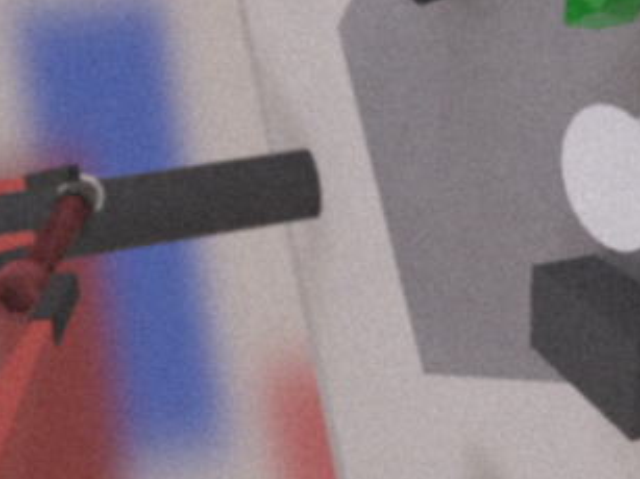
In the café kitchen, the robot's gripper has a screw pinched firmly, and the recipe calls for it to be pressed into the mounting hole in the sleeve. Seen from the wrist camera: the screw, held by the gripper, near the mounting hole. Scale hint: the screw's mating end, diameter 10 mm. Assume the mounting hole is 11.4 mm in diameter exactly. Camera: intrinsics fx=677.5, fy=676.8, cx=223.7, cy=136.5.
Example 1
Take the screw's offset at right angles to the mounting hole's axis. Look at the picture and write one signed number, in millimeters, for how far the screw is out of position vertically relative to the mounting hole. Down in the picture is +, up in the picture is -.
-1.6 mm
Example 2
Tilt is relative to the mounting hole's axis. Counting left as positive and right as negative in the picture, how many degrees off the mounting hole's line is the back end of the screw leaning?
9°
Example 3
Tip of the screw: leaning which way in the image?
Right
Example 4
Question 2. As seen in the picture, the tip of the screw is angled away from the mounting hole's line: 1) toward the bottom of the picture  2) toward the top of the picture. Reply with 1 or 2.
2
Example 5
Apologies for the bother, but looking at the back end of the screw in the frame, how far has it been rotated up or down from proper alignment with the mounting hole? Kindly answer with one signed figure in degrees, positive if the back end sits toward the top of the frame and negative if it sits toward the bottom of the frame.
-15°
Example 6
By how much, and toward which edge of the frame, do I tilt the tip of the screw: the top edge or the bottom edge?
15° toward the bottom edge
